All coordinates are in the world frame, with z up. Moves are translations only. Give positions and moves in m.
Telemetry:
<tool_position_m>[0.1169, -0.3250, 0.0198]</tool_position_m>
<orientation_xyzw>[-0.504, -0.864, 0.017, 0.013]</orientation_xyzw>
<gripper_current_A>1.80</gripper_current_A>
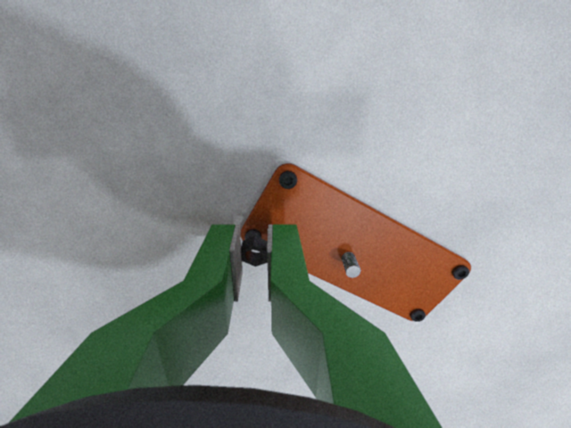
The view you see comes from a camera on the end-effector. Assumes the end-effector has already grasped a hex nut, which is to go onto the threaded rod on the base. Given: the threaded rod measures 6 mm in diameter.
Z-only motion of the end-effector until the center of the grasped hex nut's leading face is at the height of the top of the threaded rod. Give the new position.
[0.1169, -0.3250, 0.0158]
